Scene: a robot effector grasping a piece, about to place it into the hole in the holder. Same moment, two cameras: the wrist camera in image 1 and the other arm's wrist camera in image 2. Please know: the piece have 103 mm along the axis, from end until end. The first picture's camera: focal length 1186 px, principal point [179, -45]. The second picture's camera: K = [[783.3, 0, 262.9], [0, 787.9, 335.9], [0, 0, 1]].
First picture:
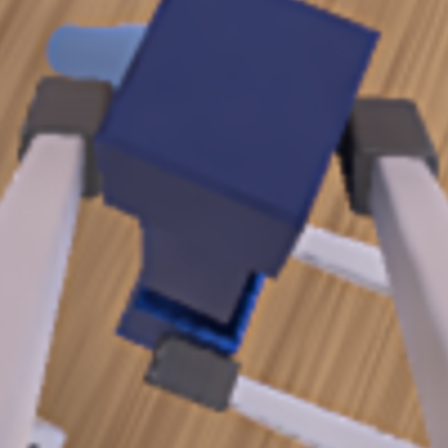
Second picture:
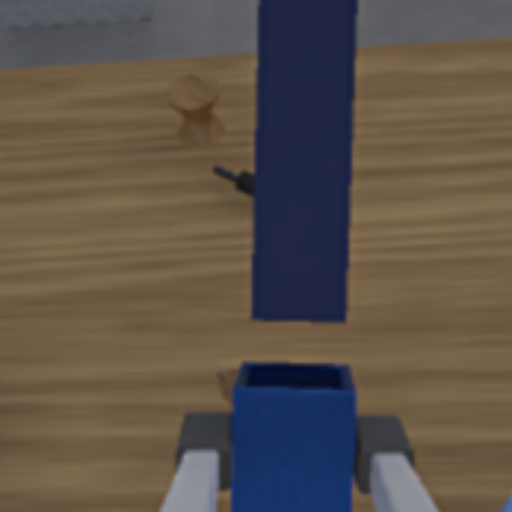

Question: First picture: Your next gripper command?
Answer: Tilt the piece's rear end 5° right and 2° down in the image, pivoting on its leading end. Shift the piece 2.0 mm right and 1.3 mm down in the image. Then slide it straight in.
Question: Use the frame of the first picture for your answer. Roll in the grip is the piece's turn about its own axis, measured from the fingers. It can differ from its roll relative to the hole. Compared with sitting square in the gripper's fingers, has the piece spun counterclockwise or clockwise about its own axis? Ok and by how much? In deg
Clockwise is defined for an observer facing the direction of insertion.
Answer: clockwise, 20°
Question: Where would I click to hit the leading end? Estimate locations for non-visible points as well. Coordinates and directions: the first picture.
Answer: [202, 261]
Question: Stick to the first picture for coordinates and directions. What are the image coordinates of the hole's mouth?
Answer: [206, 276]
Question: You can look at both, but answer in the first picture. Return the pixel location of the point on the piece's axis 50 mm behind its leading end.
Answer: [216, 197]
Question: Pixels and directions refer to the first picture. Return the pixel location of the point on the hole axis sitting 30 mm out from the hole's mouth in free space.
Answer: [230, 252]
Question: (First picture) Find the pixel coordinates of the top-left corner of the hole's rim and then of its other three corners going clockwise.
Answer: [181, 215], [264, 252], [231, 339], [146, 301]
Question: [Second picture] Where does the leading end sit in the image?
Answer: [299, 318]
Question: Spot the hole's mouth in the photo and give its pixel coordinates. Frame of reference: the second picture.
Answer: [295, 374]
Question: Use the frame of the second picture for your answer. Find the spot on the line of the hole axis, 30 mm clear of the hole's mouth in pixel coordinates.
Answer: [300, 211]
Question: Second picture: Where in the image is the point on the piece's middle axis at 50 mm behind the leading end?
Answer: [307, 43]
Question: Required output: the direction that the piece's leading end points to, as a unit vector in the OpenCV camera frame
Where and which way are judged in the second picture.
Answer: [-0.03, 1.00, 0.09]
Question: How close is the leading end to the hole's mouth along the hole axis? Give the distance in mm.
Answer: 10.2 mm
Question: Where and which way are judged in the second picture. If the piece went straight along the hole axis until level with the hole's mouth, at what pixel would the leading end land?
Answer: [297, 372]
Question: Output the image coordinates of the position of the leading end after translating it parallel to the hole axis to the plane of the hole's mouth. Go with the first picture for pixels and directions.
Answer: [195, 269]
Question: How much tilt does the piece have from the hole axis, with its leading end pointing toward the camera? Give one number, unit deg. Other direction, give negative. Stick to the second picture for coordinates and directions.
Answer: +6
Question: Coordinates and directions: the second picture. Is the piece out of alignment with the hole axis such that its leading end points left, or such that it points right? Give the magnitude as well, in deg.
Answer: 0°
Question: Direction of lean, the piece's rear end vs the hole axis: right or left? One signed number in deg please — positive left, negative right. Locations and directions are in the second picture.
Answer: 0
